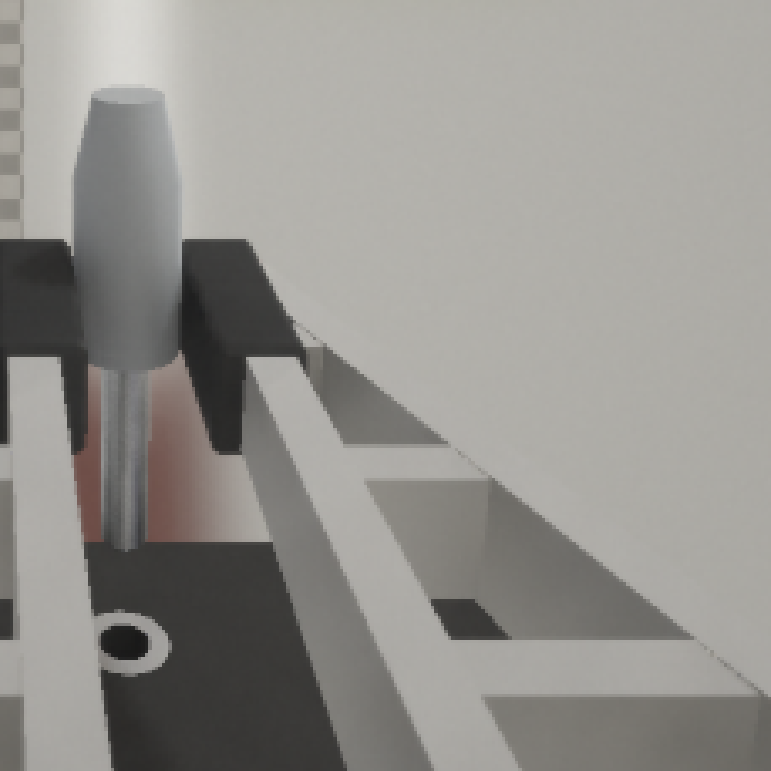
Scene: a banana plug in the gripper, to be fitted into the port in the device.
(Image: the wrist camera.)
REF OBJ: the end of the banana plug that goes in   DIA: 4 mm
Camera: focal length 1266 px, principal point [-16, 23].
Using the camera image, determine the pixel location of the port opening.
[124, 642]
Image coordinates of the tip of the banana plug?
[124, 541]
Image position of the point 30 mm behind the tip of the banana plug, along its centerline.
[127, 209]
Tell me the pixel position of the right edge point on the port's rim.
[150, 644]
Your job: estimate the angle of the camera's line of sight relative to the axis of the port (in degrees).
51 degrees
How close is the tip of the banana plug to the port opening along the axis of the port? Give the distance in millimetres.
8.6 mm
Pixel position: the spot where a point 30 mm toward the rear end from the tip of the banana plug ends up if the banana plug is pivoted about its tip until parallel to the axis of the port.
[133, 213]
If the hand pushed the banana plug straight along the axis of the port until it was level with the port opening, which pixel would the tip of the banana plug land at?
[121, 629]
